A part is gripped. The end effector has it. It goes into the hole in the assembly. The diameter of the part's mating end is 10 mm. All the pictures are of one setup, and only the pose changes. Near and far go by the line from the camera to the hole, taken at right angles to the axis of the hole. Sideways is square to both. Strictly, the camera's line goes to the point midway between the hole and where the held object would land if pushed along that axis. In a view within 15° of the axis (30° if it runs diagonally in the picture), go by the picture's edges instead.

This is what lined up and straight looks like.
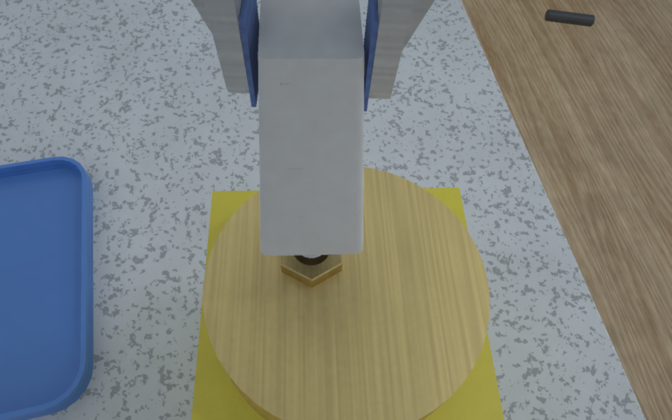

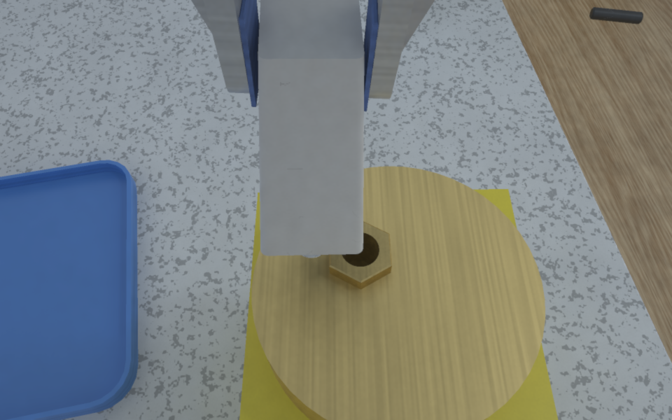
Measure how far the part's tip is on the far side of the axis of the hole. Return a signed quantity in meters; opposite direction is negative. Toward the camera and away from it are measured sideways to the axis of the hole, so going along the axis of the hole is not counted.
+0.0014
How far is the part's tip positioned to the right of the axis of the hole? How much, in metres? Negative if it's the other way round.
-0.0145
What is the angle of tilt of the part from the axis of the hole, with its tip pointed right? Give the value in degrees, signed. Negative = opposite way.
-3
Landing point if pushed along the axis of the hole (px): (311, 246)
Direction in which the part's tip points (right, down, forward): [-0.03, 0.51, 0.86]

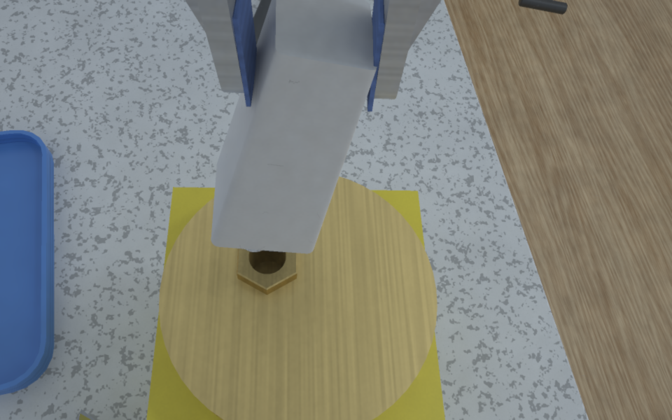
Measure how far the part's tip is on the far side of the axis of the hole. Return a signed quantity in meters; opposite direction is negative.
+0.0027
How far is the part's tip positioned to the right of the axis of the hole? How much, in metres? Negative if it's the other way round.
-0.0037
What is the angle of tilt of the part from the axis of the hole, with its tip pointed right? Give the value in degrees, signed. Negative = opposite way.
-11
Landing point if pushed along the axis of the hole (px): (254, 249)
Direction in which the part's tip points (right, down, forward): [-0.27, 0.48, 0.83]

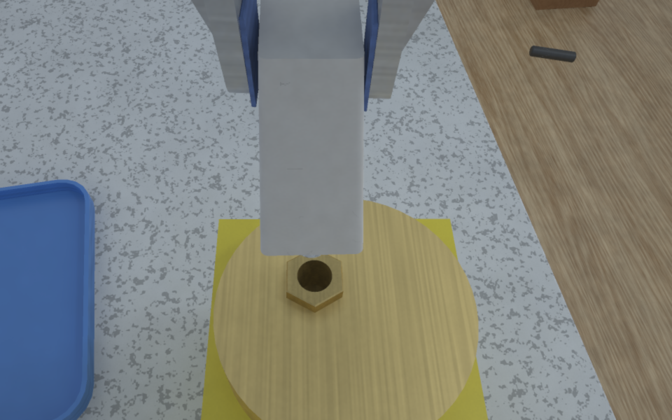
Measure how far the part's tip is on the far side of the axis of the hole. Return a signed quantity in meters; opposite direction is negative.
+0.0013
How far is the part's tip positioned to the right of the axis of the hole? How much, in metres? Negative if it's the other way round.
-0.0017
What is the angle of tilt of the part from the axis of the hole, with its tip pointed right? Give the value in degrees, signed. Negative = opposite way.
+2
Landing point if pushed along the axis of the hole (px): (309, 271)
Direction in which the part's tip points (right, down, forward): [-0.03, 0.51, 0.86]

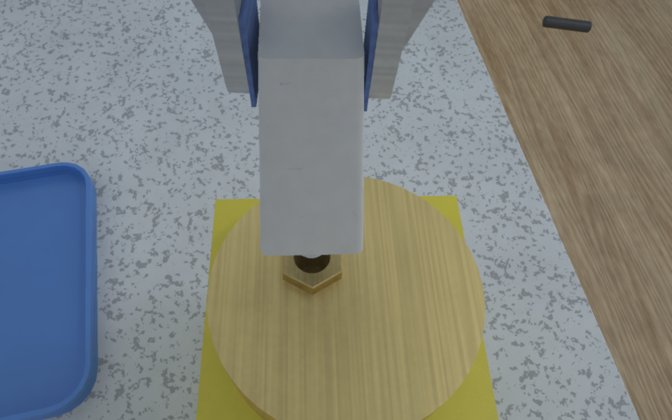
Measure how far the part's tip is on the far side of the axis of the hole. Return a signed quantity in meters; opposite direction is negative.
0.0000
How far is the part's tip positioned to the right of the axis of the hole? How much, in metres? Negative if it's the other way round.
-0.0002
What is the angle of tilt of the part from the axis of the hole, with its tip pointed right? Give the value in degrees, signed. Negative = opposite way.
0
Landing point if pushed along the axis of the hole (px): (311, 256)
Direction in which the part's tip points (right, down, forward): [-0.03, 0.51, 0.86]

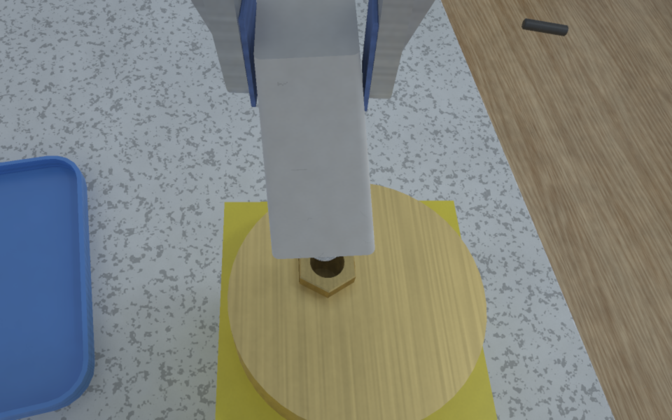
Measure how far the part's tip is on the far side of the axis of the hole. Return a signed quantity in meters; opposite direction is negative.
-0.0034
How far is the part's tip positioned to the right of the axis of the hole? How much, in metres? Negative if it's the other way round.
-0.0016
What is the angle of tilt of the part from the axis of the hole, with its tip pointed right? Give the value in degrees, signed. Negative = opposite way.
+7
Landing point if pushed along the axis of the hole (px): (320, 270)
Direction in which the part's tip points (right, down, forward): [0.03, 0.52, 0.85]

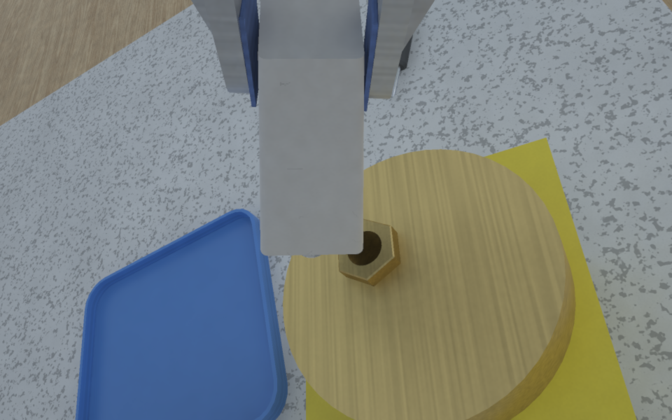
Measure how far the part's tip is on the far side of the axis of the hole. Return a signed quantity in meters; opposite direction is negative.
+0.0078
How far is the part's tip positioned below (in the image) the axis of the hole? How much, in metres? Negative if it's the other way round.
+0.0095
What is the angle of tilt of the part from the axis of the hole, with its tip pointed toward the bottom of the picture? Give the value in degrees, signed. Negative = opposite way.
+22
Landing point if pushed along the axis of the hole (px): (328, 257)
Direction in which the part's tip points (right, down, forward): [-0.03, 0.51, 0.86]

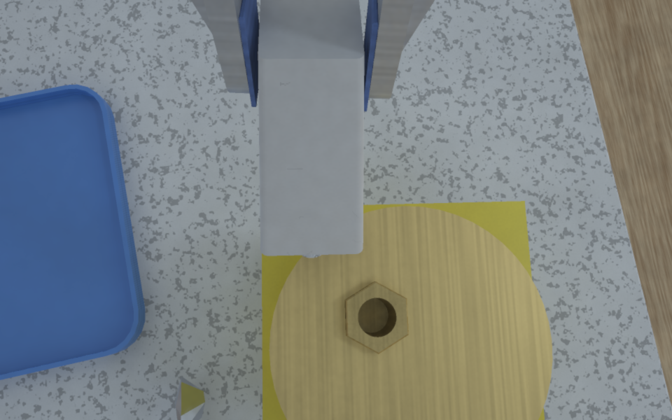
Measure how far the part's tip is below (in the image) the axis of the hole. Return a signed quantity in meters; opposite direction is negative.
-0.0216
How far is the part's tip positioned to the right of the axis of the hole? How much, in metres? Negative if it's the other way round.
-0.0196
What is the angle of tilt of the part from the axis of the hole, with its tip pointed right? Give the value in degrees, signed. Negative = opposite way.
-1
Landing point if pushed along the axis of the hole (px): (311, 244)
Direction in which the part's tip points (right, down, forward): [-0.03, 0.51, 0.86]
